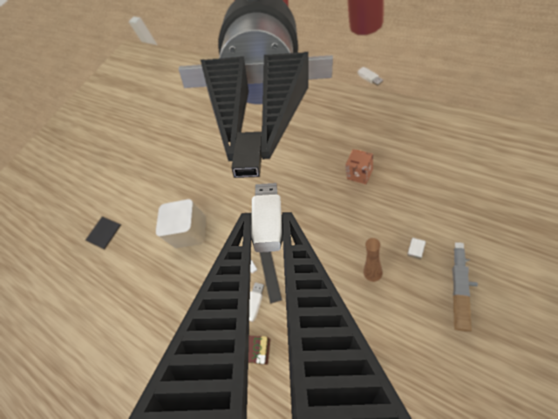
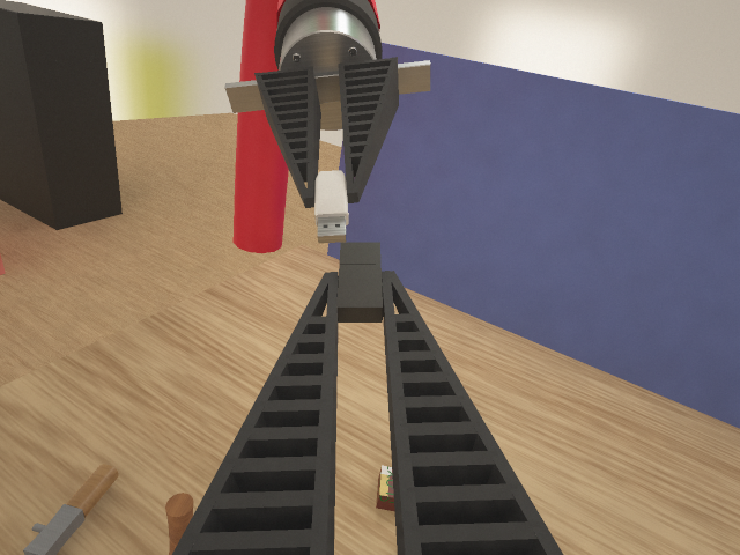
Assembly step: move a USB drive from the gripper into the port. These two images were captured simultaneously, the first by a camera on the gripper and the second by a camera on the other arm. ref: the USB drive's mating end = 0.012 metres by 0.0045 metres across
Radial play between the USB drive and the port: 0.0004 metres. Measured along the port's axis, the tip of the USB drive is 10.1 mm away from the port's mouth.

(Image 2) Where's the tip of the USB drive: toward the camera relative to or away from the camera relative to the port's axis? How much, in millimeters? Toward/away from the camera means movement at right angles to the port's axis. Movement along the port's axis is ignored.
3 mm away
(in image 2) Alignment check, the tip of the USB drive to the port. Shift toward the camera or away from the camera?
Toward
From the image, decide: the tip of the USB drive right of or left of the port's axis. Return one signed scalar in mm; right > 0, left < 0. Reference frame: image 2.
-12
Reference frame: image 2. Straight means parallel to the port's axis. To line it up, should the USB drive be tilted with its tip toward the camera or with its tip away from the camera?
Tilt it 4° with its tip toward the camera.
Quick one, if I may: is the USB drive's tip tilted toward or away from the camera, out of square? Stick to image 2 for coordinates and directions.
Away
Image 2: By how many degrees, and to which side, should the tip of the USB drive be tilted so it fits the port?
4° to the left
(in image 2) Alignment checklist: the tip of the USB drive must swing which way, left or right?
left
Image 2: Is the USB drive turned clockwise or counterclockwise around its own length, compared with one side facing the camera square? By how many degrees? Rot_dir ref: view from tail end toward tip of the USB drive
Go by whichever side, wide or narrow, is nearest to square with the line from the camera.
3° clockwise
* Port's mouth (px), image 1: (245, 172)
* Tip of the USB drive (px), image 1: (266, 186)
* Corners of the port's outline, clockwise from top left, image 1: (234, 169), (256, 168), (257, 175), (235, 176)
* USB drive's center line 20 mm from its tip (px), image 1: (266, 210)
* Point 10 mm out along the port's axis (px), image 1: (244, 184)
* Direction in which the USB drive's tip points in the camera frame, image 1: [-0.04, -0.67, 0.74]
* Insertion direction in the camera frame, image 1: [0.02, -0.73, 0.68]
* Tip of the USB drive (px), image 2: (332, 239)
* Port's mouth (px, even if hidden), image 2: (360, 250)
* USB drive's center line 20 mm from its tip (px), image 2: (331, 208)
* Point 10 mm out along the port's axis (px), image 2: (360, 234)
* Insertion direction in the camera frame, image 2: [0.01, 0.69, -0.73]
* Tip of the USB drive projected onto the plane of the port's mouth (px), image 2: (330, 254)
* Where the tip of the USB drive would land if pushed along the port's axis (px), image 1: (267, 174)
